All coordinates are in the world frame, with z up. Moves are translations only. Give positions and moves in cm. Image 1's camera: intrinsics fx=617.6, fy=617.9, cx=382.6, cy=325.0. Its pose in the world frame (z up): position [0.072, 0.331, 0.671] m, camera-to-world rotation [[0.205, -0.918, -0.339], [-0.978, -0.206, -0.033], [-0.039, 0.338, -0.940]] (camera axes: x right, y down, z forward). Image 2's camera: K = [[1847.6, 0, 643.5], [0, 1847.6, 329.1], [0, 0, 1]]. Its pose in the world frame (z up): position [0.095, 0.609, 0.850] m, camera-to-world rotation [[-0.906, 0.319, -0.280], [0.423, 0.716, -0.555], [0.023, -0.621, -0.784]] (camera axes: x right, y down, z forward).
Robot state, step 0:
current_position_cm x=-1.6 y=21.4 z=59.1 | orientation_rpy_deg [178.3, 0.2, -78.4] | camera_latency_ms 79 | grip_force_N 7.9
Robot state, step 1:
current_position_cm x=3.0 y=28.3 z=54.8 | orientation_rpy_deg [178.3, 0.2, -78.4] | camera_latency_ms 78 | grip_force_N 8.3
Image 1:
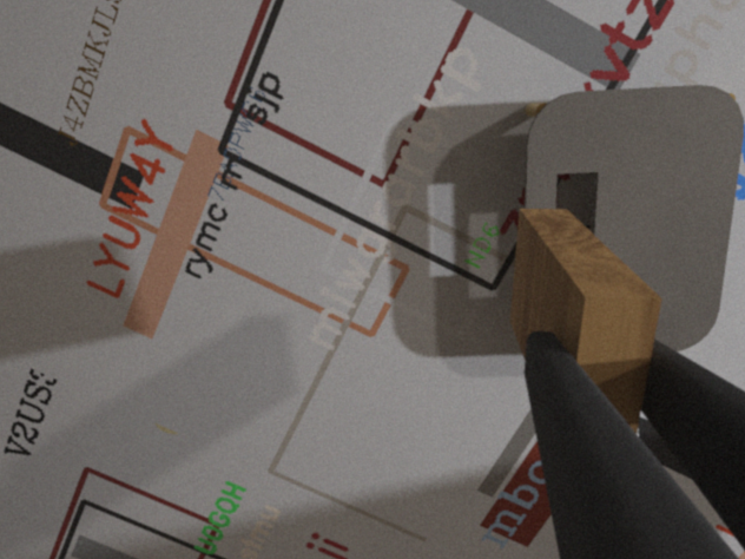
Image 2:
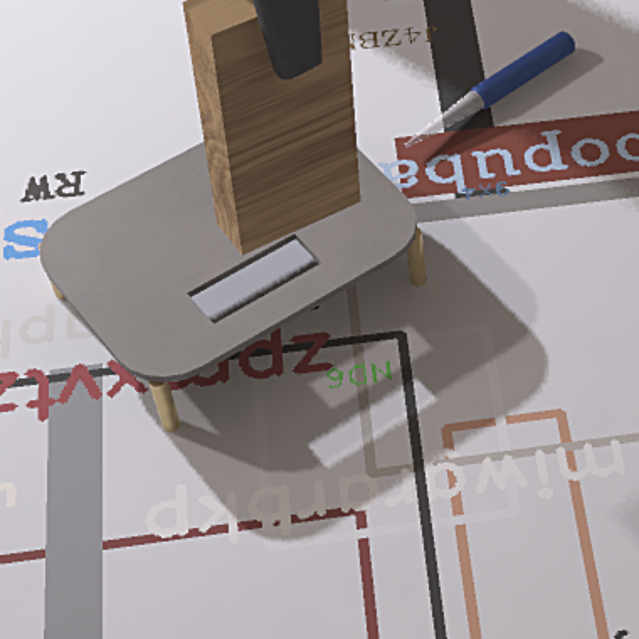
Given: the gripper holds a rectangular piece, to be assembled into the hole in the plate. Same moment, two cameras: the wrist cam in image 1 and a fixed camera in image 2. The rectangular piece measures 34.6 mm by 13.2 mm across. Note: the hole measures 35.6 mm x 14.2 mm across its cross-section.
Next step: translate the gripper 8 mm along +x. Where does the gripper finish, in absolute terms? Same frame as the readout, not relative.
x=3.8 y=28.3 z=54.8

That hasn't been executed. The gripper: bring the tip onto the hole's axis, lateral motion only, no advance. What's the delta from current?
x=0.9 y=-2.0 z=0.0

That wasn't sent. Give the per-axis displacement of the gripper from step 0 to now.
x=4.6 y=6.9 z=-4.3

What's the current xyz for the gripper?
x=3.0 y=28.3 z=54.8
